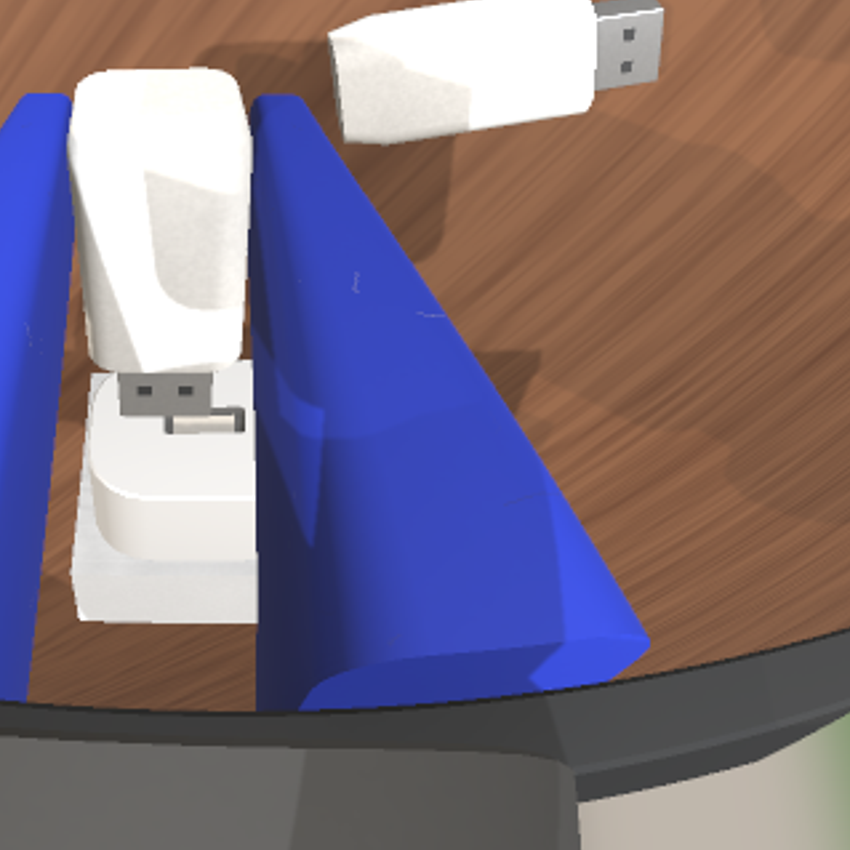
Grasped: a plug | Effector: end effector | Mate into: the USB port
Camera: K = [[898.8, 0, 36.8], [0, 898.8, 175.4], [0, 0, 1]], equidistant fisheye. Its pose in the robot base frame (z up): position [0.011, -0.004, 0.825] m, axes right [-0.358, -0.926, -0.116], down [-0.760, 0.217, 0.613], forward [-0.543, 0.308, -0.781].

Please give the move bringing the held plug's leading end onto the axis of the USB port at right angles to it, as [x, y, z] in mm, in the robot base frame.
[-1.4, -5.4, -10.0]

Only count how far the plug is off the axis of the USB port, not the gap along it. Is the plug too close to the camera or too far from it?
Too close

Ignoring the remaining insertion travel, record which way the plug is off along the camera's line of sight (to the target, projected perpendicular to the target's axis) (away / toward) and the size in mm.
Toward, 10.0 mm

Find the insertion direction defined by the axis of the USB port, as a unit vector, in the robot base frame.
[-0.97, 0.25, 0.00]

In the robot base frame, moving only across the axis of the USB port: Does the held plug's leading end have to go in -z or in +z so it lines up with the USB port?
-z

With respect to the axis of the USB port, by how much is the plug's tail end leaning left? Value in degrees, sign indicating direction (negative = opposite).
0
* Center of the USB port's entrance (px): (204, 420)
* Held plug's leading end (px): (166, 404)
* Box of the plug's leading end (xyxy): [120, 390, 211, 417]
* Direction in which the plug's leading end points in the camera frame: [0.11, 0.79, 0.60]
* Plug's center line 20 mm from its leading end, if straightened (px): (164, 300)
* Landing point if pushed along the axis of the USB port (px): (166, 473)
